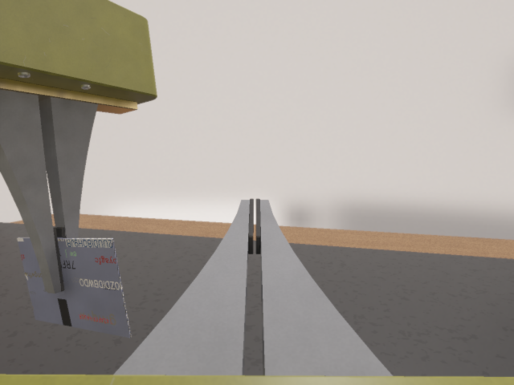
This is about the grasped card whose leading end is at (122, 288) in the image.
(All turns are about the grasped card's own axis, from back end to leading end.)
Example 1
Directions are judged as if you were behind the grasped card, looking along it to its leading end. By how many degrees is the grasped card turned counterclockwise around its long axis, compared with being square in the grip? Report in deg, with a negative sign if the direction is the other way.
-4.6

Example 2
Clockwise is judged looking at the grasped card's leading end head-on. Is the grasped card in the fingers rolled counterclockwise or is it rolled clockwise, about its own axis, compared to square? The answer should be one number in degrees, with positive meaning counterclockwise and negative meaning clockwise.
4.6

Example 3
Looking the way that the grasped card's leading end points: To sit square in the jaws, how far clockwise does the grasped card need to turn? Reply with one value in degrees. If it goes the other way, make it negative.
-4.6

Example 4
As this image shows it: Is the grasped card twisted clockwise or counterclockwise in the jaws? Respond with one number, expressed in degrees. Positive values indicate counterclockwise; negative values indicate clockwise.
4.6
